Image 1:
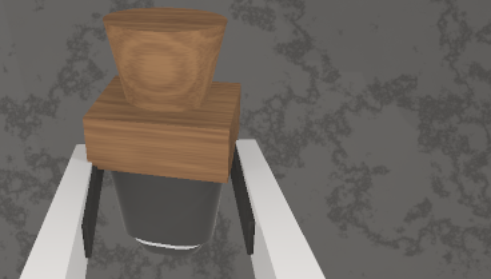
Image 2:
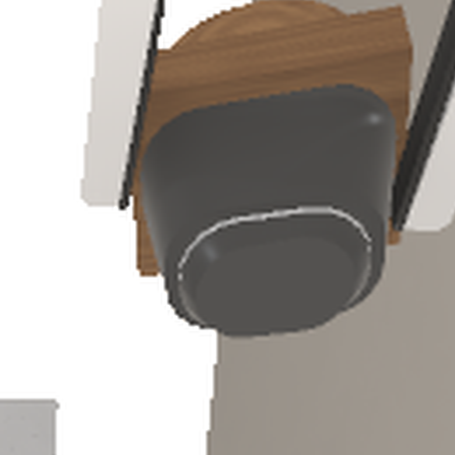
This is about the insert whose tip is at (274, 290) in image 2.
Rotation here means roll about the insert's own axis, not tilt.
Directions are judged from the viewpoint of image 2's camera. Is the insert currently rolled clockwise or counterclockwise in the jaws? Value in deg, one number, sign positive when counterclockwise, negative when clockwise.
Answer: 13.7
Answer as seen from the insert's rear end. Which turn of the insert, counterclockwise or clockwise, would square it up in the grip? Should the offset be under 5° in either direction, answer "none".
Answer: counterclockwise
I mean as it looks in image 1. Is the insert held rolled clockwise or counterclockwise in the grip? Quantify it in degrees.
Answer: clockwise, 13.7°
